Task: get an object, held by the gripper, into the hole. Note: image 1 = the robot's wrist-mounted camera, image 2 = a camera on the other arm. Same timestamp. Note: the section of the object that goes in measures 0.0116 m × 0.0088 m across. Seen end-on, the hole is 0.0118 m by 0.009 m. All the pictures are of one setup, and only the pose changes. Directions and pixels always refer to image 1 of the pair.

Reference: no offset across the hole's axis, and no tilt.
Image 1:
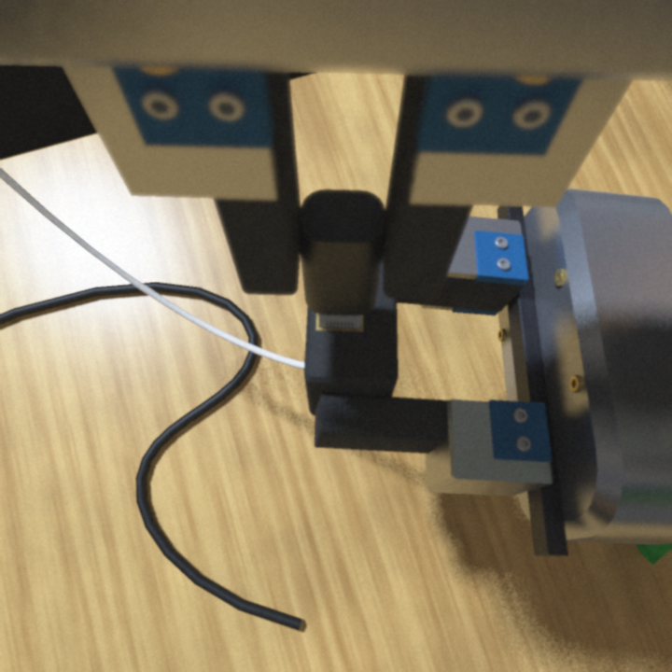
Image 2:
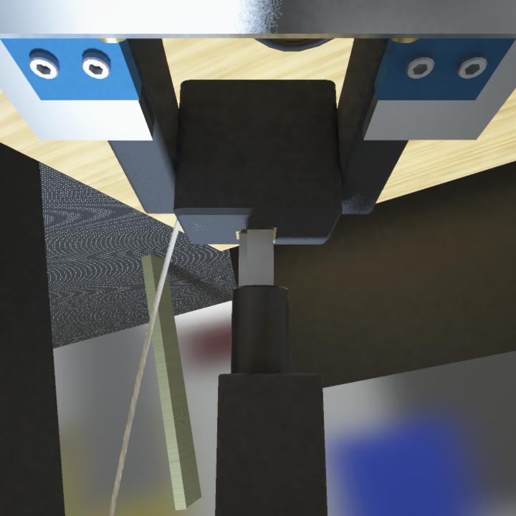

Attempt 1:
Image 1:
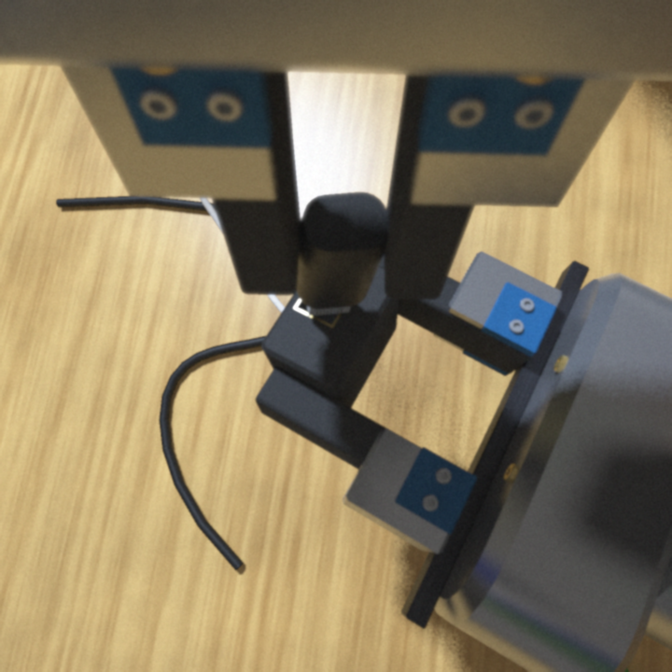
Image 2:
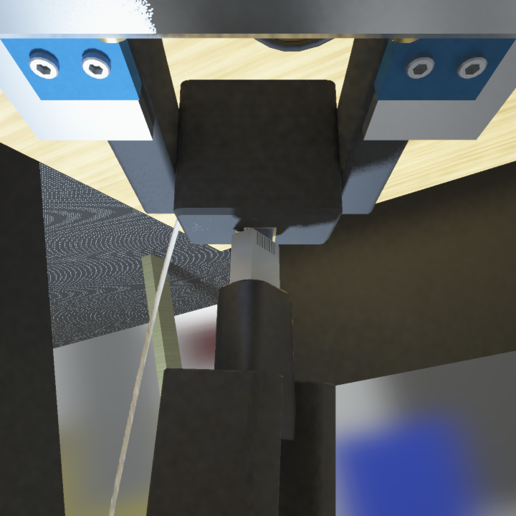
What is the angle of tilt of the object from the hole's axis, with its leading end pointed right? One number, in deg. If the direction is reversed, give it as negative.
-9
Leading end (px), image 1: [327, 303]
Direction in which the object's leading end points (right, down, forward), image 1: [-0.10, 0.29, 0.95]
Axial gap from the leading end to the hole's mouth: 1.8 mm

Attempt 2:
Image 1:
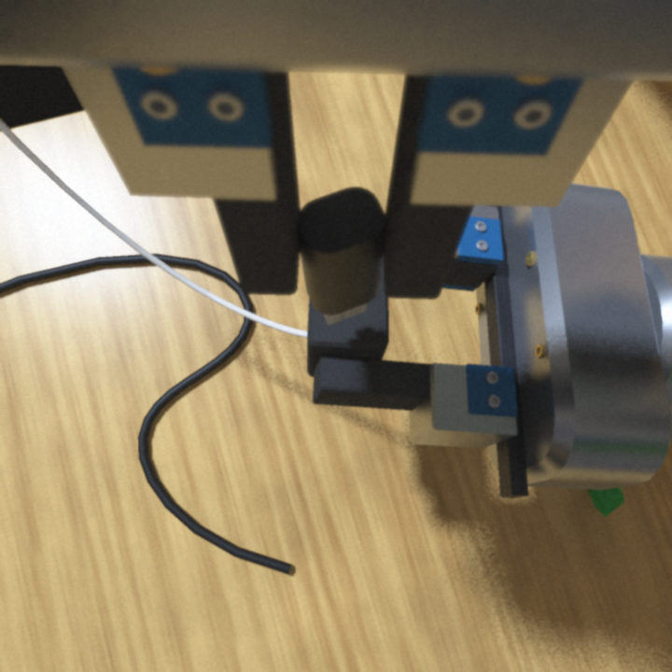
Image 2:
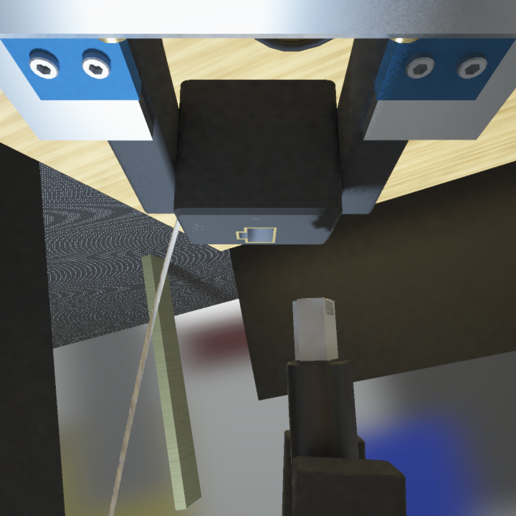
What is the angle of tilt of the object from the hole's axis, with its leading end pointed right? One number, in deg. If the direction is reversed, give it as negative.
+3
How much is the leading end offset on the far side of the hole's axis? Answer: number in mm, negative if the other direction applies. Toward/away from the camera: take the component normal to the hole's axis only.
-14.0
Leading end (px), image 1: [342, 308]
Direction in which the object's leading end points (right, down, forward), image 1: [0.02, 0.33, 0.94]
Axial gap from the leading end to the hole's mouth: 17.4 mm
